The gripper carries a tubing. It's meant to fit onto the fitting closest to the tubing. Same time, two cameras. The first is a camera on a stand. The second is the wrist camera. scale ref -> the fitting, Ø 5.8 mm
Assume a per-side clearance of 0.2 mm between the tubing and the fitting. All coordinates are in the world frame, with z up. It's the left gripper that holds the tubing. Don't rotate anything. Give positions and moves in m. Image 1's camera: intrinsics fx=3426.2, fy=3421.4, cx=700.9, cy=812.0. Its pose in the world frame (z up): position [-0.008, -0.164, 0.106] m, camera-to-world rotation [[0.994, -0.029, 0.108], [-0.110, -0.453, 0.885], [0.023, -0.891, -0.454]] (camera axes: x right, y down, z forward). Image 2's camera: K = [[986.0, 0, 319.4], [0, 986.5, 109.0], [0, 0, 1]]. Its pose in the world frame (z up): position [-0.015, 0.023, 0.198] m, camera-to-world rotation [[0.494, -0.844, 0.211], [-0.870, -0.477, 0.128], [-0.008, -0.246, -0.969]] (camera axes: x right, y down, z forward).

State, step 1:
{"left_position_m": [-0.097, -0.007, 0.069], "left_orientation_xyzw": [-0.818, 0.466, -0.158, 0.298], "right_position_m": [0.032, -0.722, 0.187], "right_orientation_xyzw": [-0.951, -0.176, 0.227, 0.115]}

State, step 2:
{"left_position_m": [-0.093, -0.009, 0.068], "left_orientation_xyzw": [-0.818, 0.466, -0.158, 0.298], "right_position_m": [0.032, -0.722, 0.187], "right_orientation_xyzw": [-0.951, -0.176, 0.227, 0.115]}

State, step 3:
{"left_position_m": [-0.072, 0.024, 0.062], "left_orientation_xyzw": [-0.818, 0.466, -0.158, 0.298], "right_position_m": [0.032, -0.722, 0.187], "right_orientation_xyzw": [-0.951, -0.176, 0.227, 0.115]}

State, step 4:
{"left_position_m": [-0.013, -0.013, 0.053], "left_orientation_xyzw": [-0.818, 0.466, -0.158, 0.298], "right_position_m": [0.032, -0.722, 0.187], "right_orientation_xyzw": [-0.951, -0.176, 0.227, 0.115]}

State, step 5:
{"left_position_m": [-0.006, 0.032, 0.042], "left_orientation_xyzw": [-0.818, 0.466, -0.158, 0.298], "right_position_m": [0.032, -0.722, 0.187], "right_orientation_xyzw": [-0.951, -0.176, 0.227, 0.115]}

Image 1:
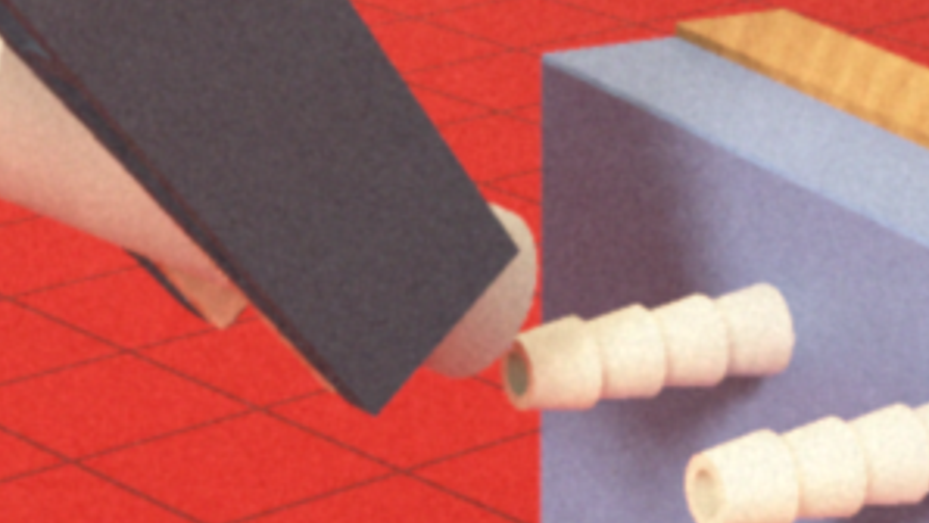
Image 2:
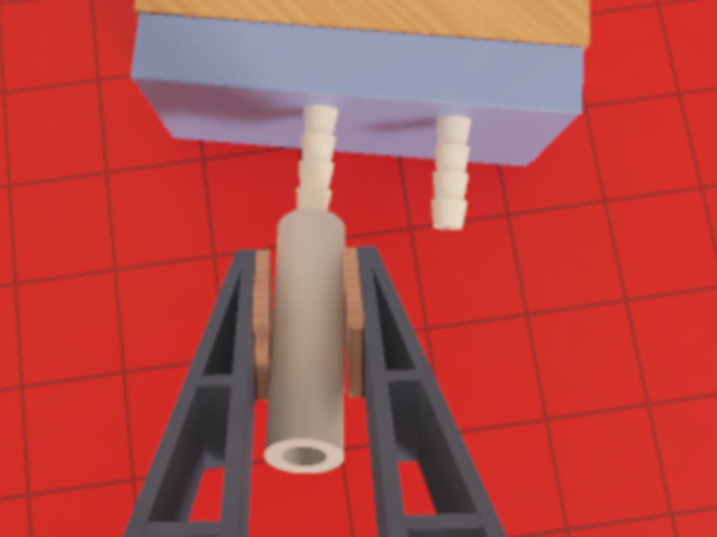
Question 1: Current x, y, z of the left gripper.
[-0.006, 0.032, 0.042]
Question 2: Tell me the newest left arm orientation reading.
[-0.818, 0.466, -0.158, 0.298]
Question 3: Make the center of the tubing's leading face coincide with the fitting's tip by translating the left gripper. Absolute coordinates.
[-0.004, 0.033, 0.037]
